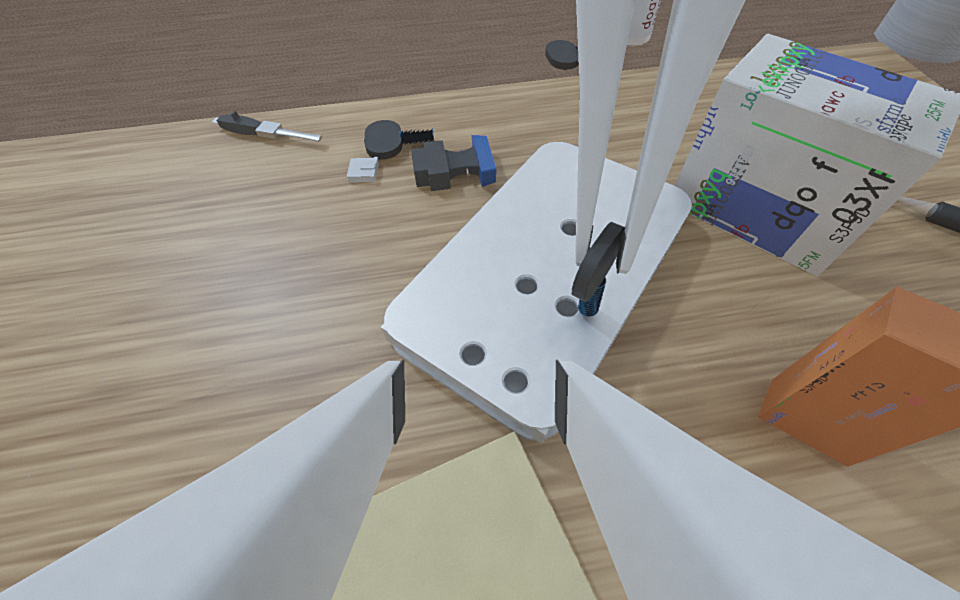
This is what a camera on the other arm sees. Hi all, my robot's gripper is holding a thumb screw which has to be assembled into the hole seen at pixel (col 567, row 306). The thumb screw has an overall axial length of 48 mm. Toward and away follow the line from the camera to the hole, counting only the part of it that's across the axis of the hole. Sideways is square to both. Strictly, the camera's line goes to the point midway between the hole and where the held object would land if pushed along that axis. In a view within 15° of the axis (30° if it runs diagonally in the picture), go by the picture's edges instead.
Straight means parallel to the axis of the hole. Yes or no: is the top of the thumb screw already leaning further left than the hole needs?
yes
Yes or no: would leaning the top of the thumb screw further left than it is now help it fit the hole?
no
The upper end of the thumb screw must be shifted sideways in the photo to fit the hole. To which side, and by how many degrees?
Right, 3°
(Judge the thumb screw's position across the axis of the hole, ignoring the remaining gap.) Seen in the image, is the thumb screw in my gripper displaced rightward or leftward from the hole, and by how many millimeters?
Rightward, 10 mm
